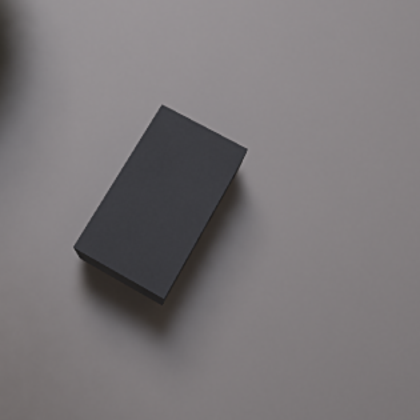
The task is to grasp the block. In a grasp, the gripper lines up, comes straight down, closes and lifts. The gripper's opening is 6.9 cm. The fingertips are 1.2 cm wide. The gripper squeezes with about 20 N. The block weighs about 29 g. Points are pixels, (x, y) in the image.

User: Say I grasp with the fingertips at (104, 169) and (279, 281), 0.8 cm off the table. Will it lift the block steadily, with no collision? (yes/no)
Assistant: yes
